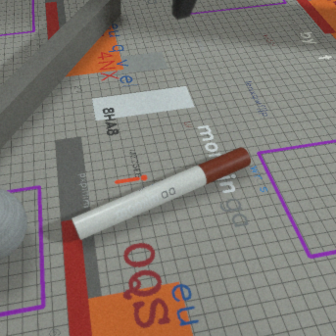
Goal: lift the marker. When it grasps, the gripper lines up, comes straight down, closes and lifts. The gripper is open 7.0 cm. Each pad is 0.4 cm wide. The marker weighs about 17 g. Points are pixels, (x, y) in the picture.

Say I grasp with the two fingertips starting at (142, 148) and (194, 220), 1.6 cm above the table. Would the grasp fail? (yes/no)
yes
